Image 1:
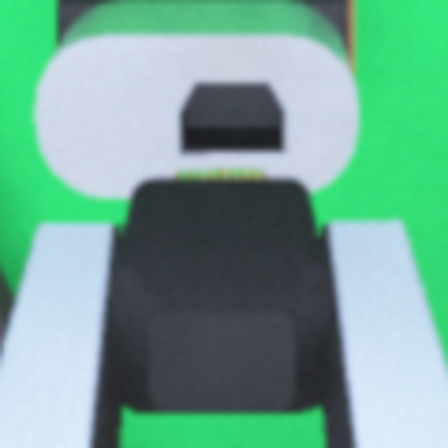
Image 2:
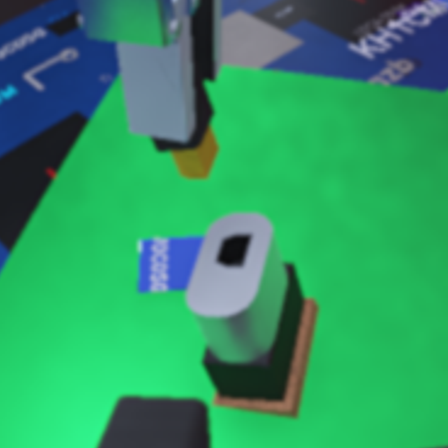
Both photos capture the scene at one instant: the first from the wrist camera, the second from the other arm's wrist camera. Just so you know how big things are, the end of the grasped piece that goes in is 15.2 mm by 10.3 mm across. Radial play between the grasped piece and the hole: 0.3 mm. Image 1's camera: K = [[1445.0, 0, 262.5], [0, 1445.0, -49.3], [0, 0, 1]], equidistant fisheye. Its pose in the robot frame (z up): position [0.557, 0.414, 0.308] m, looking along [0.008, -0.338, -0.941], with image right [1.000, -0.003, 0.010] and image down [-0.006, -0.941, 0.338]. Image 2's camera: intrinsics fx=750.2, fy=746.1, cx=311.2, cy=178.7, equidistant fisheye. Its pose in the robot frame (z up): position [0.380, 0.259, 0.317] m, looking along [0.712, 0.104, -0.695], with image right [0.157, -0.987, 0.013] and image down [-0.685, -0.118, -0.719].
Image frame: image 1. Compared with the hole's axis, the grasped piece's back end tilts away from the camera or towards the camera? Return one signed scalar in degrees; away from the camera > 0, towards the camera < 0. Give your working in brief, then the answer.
Leading end at (220, 207)
50 mm back along its center line: (221, 357)
If it were straight, that would be at (210, 379)
The difference has a component of 22.5 px towards the camera
At about 9.52 px/mm, that's 22.5 / 9.52 = 2.4 mm
Its back end leans asin(2.4 / 50) = 3° that way, so its leading end points away from the camera
=> -3

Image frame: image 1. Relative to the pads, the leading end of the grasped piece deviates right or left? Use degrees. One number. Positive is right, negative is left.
0
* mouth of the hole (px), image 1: (232, 118)
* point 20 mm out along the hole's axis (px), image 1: (230, 155)
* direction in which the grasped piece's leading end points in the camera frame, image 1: [-0.03, -0.11, 0.99]
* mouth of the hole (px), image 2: (233, 250)
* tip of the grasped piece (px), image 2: (199, 164)
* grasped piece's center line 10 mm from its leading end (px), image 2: (190, 141)
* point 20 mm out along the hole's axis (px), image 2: (219, 212)
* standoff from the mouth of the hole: 43.9 mm
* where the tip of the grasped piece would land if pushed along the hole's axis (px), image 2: (231, 252)
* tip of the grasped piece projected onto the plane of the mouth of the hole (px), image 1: (226, 115)
